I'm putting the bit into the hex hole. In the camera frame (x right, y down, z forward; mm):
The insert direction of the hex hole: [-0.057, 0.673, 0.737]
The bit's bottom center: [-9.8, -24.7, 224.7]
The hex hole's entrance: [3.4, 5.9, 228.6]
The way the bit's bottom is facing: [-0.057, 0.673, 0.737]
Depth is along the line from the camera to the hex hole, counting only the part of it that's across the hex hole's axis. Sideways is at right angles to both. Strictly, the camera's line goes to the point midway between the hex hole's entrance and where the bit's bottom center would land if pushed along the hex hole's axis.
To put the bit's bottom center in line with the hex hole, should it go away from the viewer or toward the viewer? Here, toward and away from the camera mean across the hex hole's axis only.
toward

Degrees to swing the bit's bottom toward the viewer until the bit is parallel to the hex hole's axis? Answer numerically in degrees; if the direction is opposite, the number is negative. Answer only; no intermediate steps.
0

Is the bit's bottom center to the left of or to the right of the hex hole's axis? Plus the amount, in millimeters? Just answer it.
left, 15.3 mm
